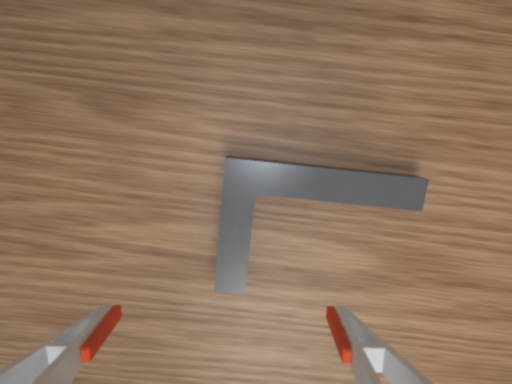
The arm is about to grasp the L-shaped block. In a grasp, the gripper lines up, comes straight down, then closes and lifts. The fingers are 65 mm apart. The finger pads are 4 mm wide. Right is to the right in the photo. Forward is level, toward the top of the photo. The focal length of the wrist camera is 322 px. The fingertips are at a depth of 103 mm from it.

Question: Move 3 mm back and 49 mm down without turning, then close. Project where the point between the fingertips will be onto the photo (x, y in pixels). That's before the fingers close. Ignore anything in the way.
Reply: (233, 257)

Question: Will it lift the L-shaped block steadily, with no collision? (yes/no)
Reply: yes
